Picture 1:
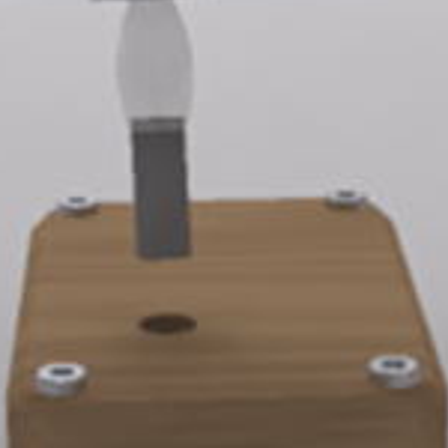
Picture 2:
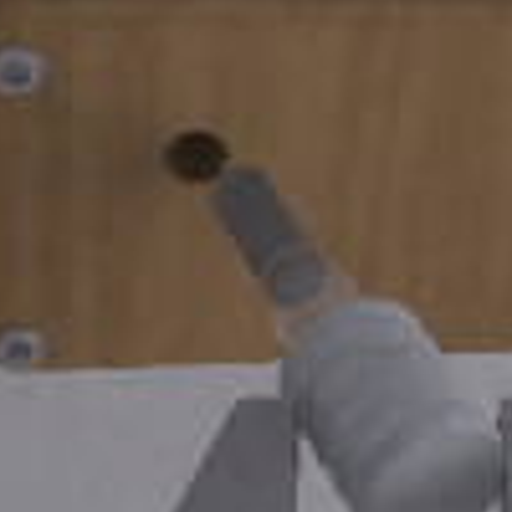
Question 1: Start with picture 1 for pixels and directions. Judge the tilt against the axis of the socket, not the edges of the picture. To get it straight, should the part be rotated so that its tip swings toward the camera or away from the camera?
Away from the camera

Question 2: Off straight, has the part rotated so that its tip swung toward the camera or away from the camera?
Toward the camera

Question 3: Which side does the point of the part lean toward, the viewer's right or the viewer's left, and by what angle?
The viewer's right, 2°

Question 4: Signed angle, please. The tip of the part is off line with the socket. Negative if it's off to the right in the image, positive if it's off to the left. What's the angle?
-2°

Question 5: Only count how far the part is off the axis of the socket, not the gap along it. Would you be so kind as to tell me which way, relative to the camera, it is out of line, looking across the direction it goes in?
Away from the camera
